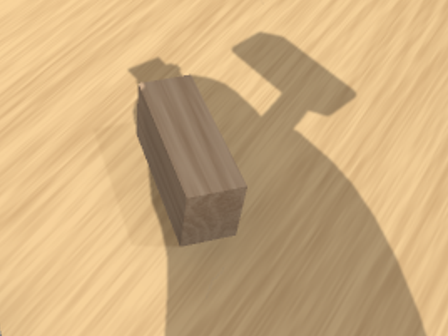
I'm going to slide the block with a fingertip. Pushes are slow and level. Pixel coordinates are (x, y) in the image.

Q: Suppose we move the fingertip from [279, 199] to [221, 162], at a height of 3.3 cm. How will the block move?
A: It slides, and turns clockwise by about 20° (seen from above).
